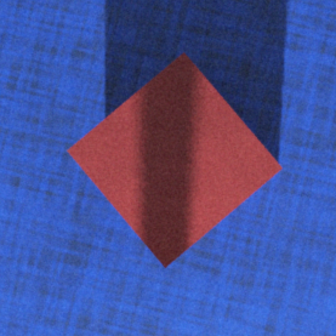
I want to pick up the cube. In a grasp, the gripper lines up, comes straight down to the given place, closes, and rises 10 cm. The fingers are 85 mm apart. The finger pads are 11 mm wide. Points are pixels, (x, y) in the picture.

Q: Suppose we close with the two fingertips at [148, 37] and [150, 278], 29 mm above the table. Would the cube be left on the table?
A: Yes
